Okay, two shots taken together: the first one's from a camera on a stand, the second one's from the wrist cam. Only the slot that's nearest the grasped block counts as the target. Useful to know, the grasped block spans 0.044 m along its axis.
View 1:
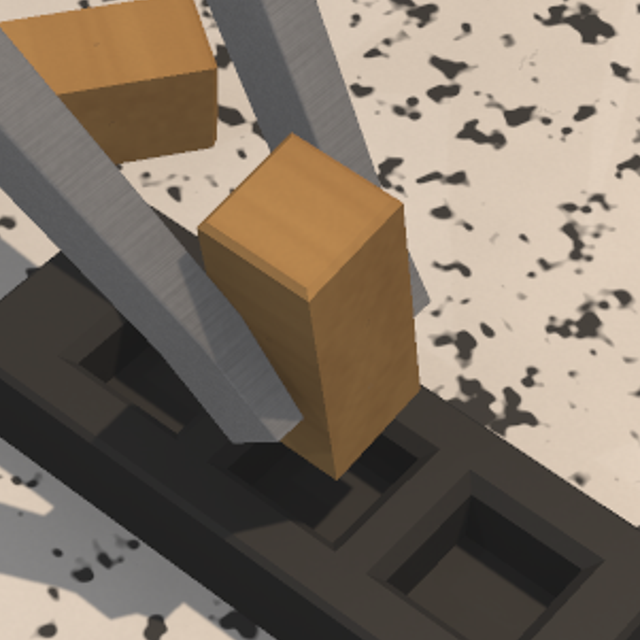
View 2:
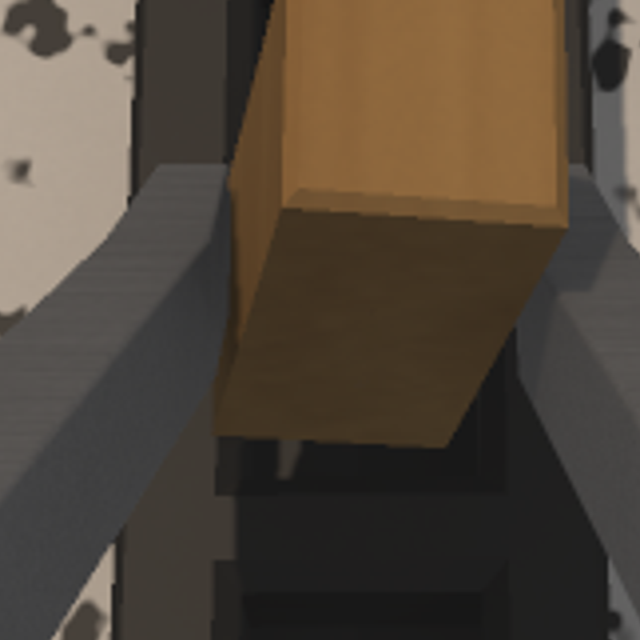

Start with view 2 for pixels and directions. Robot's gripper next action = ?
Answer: Tilt the grasped block's upper end 10 degrees to the left, pivoting on its tip. Shift the grasped block 2.3 mm to the right and 1.1 mm away from the viewer. Then guide it straight in.
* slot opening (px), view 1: [323, 455]
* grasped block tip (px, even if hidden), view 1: [329, 403]
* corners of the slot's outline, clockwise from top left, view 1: [227, 460], [314, 379], [419, 450], [333, 534]
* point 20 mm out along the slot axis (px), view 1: [330, 361]
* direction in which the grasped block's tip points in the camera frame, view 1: [0.08, 0.52, 0.85]
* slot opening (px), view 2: [361, 356]
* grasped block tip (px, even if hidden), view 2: [329, 334]
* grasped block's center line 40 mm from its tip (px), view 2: [417, 108]
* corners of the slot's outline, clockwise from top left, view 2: [246, 247], [478, 245], [481, 468], [241, 470]
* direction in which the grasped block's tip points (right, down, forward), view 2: [-0.17, 0.39, 0.90]
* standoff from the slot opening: 8.0 mm
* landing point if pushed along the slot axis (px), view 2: [333, 372]
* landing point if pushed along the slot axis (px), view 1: [326, 440]
